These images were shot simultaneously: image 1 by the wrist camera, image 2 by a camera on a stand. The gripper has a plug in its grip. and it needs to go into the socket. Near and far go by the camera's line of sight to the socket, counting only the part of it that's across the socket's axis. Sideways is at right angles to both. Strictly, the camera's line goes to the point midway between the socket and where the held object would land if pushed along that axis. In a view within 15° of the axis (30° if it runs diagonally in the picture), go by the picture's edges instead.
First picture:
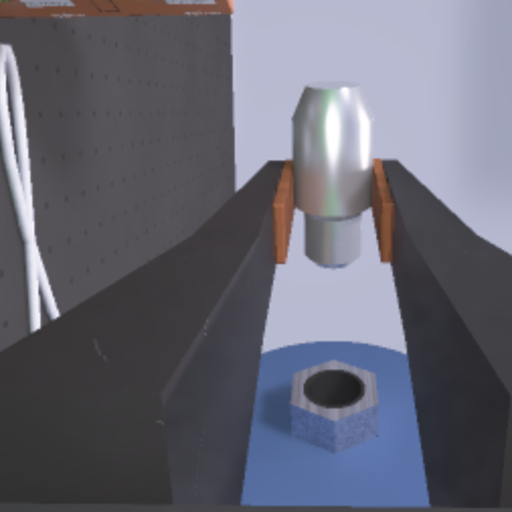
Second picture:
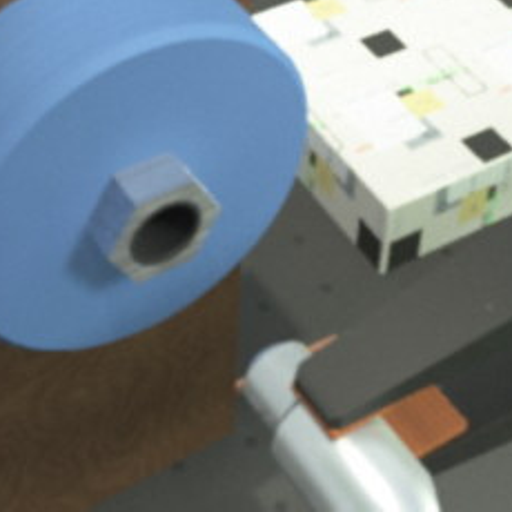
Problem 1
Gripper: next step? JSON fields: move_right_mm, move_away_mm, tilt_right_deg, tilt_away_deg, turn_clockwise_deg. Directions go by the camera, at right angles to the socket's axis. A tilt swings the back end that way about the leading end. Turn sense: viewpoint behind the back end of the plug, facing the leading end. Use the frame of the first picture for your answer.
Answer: {"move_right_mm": 0.1, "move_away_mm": 0.0, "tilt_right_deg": 0, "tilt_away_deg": 0, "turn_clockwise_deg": 0}
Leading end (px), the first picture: (332, 260)
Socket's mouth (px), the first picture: (334, 388)
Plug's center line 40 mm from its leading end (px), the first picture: (332, 85)
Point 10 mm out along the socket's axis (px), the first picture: (334, 353)
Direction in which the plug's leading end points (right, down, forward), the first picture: [0.01, 0.95, 0.32]
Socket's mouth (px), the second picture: (166, 233)
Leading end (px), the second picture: (268, 363)
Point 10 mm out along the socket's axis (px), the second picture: (193, 268)
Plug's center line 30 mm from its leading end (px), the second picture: (374, 497)
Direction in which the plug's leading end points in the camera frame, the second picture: [-0.55, -0.51, 0.66]
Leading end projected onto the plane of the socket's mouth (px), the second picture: (166, 233)
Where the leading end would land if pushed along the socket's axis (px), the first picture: (333, 388)
